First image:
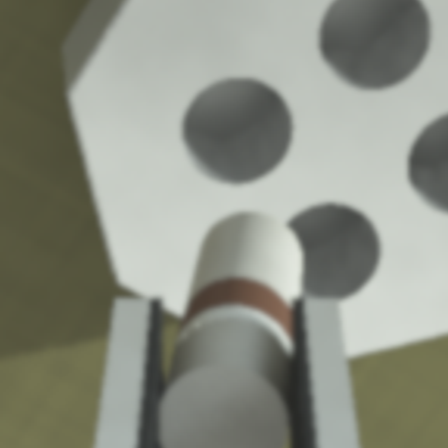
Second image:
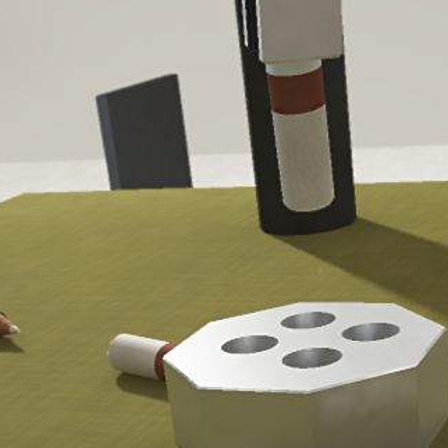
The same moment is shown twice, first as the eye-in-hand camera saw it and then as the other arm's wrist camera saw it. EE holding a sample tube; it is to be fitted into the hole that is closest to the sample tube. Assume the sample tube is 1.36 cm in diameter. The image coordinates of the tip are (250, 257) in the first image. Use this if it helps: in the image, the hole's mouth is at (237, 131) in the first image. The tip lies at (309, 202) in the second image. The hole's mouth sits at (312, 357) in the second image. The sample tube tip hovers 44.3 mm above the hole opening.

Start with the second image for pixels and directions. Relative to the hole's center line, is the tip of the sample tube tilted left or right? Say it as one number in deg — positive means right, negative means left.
1
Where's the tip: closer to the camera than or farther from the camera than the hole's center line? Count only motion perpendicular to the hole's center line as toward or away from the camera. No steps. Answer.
closer
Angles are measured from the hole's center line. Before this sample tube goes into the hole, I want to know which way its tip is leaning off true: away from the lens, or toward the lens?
Away from the lens
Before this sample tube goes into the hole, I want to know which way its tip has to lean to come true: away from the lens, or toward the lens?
Toward the lens
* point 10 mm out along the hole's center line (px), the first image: (245, 152)
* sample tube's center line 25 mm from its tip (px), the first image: (238, 328)
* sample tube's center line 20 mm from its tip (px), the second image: (300, 128)
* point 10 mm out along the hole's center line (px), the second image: (308, 323)
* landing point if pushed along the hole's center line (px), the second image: (324, 360)
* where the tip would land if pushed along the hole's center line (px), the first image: (214, 149)
